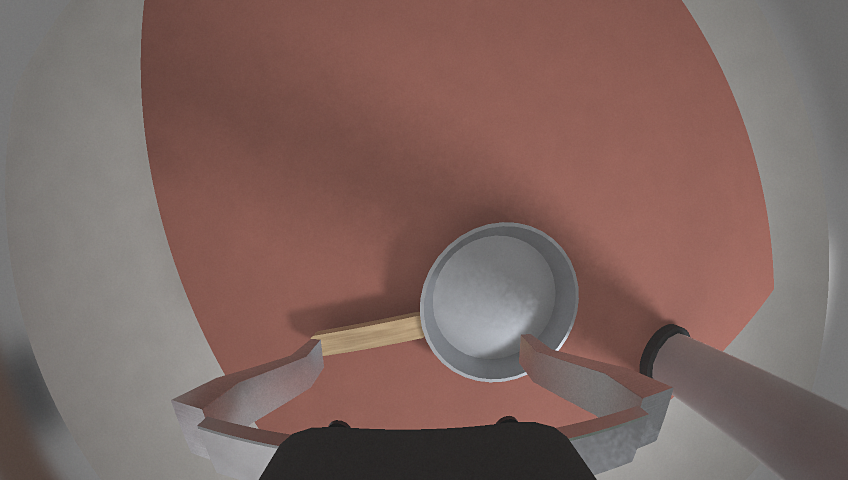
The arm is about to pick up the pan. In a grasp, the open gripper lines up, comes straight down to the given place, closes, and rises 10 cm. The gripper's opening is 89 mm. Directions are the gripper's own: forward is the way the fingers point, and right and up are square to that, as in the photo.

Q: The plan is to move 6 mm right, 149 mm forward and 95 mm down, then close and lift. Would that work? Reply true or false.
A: false

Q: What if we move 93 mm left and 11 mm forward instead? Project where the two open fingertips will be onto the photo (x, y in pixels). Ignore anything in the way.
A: (186, 330) and (321, 344)

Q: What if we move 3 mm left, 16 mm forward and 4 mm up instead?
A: (325, 334) and (505, 331)
